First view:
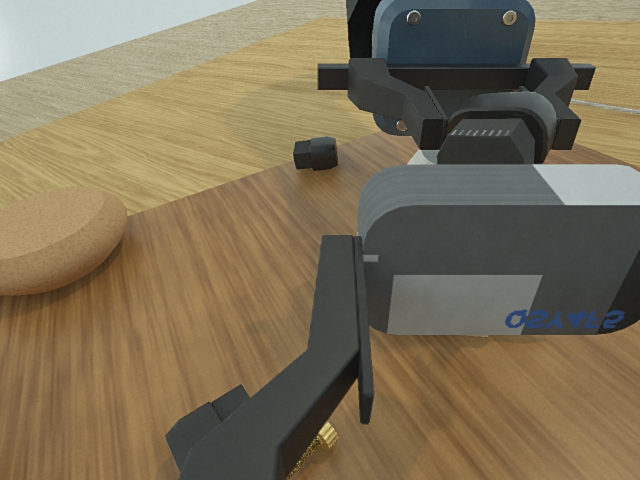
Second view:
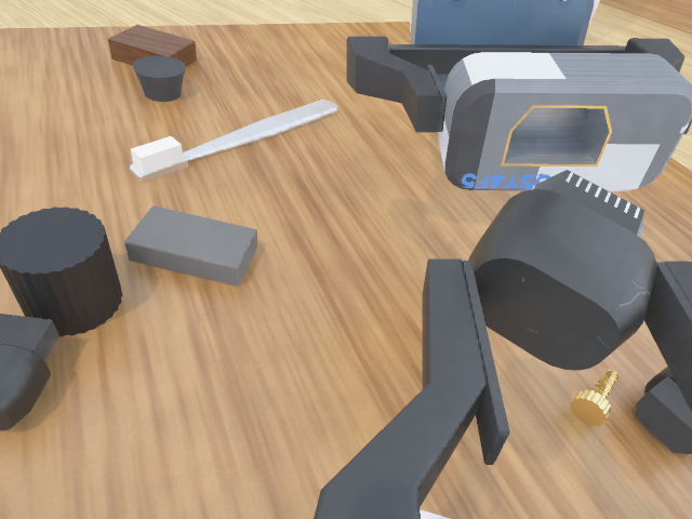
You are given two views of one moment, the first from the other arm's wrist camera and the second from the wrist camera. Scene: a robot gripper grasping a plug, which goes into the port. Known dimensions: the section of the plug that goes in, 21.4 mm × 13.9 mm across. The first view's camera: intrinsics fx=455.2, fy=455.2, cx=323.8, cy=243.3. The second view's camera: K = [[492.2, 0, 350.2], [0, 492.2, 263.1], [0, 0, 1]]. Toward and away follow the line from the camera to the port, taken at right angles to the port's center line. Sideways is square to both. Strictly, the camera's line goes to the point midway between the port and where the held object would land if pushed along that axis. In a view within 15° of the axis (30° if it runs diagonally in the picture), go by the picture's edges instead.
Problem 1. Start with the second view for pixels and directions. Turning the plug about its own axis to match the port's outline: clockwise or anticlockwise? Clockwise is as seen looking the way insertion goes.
Anticlockwise
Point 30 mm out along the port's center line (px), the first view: [465, 153]
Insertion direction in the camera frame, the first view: [0.00, 0.59, -0.81]
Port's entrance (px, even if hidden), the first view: [503, 217]
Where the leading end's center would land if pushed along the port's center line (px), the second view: [546, 141]
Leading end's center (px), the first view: [477, 162]
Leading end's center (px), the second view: [584, 215]
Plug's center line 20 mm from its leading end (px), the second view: [555, 276]
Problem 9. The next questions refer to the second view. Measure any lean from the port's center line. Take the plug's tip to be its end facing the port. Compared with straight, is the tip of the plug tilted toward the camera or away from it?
The tip is tilted 22° away from the camera.
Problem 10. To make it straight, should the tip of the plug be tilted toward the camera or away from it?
The tip should be tilted 22° toward the camera.
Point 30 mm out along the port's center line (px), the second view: [605, 222]
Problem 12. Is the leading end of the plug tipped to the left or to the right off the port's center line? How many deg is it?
Right, 23°
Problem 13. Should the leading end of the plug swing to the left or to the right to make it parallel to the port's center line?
Left
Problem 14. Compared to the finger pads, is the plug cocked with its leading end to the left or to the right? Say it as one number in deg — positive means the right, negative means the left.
+32
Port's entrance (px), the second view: [558, 137]
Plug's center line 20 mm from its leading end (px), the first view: [499, 133]
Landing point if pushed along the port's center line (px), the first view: [513, 222]
